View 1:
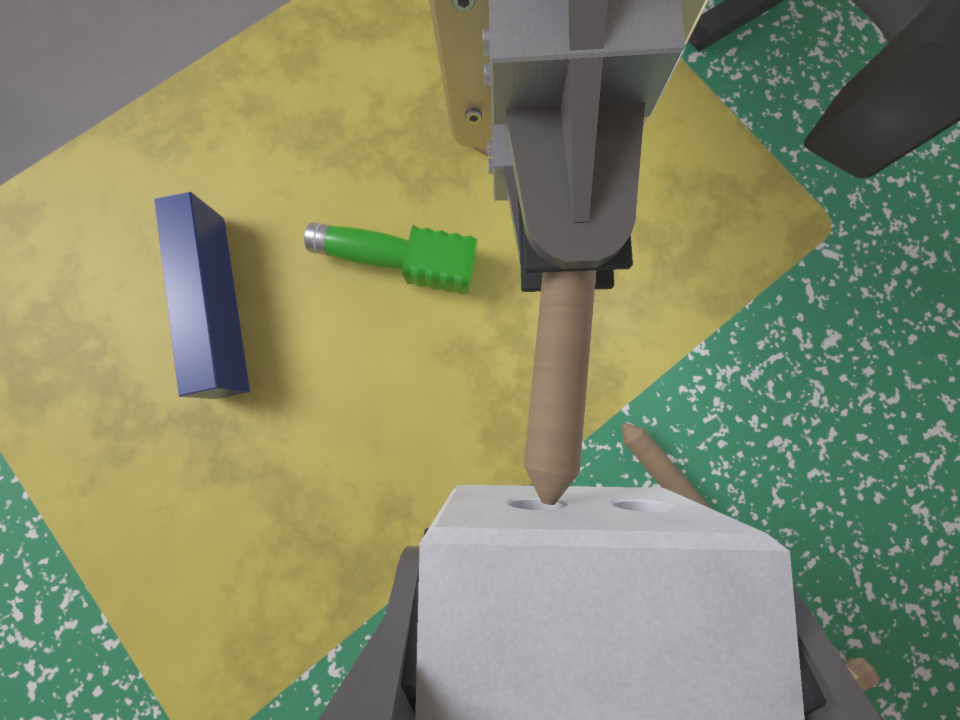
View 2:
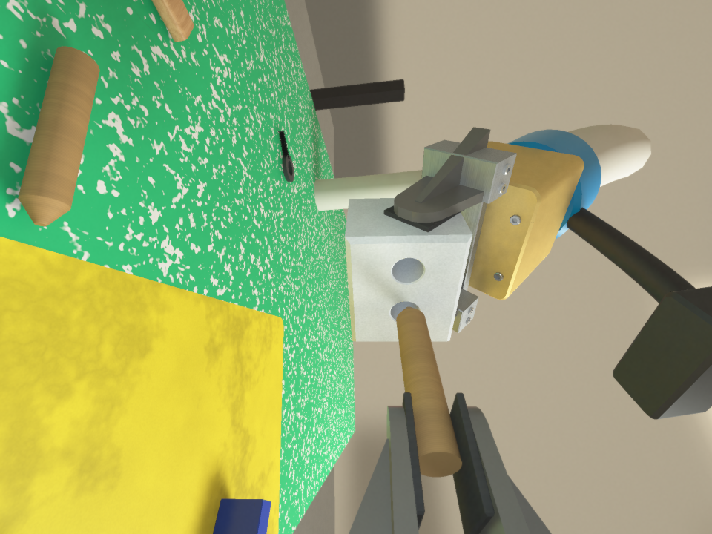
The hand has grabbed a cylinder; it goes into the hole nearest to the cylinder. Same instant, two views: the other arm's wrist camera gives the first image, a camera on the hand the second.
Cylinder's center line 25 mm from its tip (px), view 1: [558, 386]
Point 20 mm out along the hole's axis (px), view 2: [409, 349]
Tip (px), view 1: [548, 503]
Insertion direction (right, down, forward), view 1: [-0.01, 0.99, -0.13]
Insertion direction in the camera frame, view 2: [0.03, -0.59, 0.80]
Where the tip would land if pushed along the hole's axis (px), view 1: [548, 504]

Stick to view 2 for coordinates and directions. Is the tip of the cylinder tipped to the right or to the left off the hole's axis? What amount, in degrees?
1 deg left

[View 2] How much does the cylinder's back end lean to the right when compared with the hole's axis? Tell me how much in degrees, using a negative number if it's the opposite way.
+1

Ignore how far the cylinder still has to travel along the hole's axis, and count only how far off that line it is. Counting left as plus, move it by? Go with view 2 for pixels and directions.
1.9 mm

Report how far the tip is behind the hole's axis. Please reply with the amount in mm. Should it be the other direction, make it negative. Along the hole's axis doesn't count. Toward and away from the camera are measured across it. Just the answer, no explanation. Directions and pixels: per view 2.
-2.2
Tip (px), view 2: [408, 309]
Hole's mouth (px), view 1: [536, 503]
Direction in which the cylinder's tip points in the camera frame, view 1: [-0.11, 0.99, -0.12]
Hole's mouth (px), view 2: [404, 312]
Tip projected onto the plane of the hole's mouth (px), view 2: [408, 308]

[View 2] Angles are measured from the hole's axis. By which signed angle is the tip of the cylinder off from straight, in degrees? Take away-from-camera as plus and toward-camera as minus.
+6°

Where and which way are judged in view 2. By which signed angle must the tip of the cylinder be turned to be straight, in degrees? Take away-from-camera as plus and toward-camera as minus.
-6°
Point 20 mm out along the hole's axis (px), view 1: [535, 410]
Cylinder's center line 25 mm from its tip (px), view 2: [416, 352]

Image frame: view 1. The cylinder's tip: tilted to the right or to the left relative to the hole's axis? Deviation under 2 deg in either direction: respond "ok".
Left

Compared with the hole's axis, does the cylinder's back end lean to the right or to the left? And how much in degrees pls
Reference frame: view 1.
6 deg right
